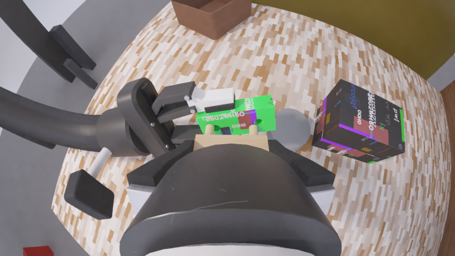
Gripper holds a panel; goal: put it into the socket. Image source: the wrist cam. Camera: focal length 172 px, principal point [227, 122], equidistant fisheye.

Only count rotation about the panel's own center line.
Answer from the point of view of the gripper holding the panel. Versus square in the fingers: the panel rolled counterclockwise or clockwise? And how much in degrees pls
0°
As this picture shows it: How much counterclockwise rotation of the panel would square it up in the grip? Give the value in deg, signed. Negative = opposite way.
0
